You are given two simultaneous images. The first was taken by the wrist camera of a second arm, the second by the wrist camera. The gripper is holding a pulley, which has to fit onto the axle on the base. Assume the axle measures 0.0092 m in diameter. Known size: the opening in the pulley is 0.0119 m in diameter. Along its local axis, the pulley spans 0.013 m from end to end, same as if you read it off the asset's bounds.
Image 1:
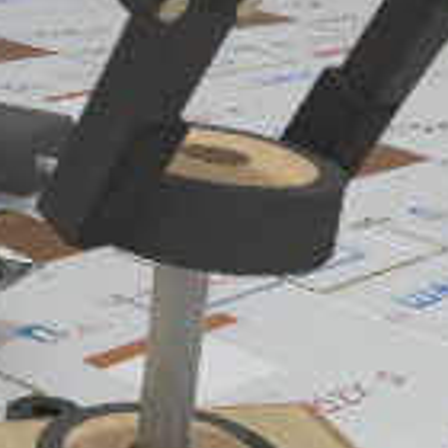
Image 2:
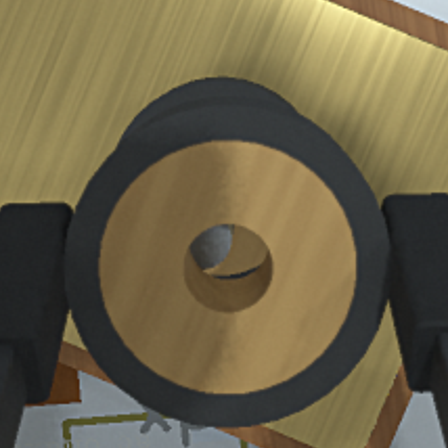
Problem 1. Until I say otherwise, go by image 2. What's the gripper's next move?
Tilt the pulley's tail end 2.3° left, pivoting on its leading end. Move the pulley 4 mm left. Then slide it straight on.
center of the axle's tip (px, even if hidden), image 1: (185, 243)
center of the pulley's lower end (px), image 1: (203, 232)
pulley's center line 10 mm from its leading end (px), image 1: (212, 174)
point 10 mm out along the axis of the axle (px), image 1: (191, 184)
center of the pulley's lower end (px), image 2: (229, 240)
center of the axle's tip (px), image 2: (200, 239)
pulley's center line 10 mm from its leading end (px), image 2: (228, 260)
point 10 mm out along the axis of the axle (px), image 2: (194, 258)
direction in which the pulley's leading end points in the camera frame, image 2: [-0.02, -0.05, 1.00]
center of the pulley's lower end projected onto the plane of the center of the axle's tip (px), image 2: (229, 238)
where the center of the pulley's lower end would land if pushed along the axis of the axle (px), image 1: (202, 239)
